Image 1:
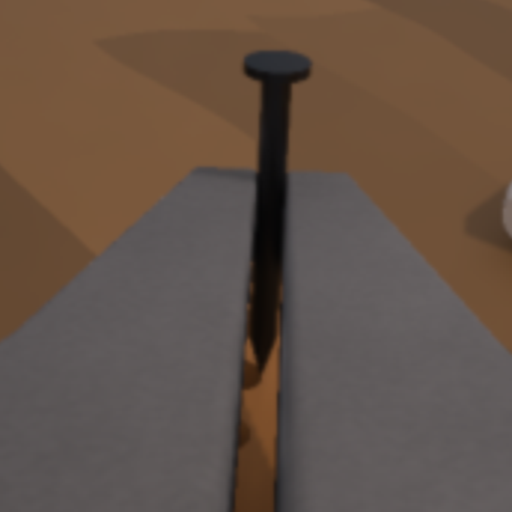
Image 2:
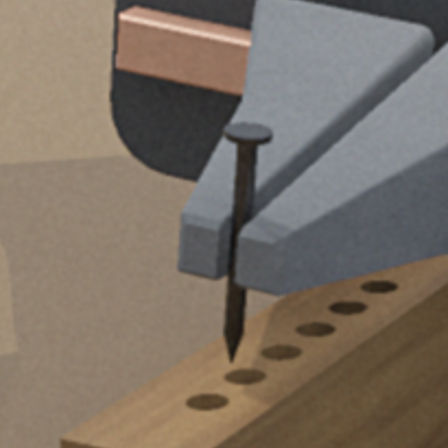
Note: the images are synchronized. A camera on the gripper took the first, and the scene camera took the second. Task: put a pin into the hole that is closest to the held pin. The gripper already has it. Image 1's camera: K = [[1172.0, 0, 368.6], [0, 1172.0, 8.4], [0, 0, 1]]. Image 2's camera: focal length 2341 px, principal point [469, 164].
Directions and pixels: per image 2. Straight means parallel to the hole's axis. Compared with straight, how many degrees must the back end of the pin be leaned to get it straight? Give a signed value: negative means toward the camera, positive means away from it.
+3°
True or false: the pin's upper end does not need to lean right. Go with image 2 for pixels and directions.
true
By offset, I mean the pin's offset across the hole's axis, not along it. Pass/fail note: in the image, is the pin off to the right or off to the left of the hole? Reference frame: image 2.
Off to the left
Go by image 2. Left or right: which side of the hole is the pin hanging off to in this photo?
left
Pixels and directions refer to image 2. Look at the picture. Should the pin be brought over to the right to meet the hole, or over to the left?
right
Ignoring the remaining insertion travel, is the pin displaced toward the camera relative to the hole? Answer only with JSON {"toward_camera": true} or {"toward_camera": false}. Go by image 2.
{"toward_camera": false}
